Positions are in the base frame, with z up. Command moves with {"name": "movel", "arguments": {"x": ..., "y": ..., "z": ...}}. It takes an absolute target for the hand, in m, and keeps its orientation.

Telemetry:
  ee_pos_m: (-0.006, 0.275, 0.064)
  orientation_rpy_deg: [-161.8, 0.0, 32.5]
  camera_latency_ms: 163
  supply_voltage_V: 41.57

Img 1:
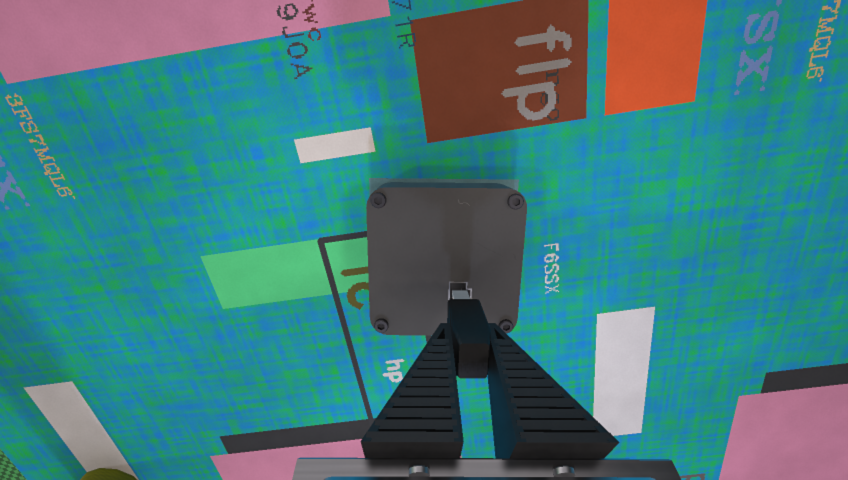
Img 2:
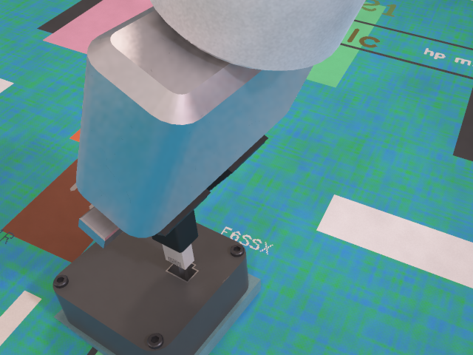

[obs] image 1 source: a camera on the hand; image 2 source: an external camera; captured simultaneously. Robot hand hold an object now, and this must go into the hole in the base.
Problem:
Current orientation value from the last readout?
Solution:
[-161.8, 0.0, 32.5]

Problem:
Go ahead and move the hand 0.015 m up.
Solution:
{"name": "movel", "arguments": {"x": -0.006, "y": 0.275, "z": 0.079}}
